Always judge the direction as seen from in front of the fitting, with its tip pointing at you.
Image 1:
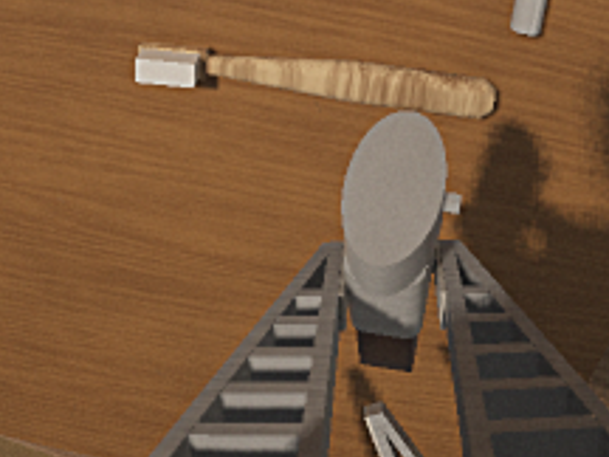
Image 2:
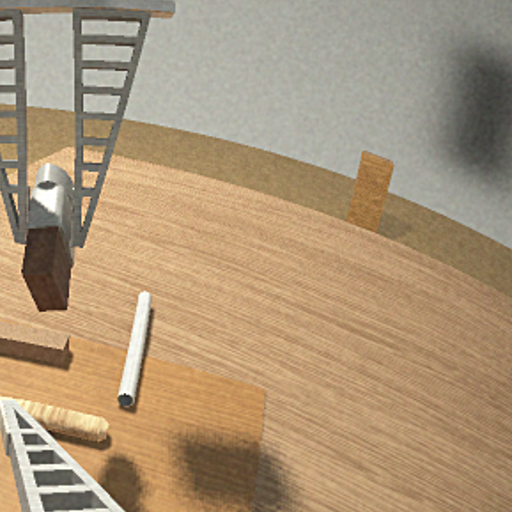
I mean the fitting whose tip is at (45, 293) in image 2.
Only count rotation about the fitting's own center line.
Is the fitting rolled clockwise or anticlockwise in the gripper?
Anticlockwise
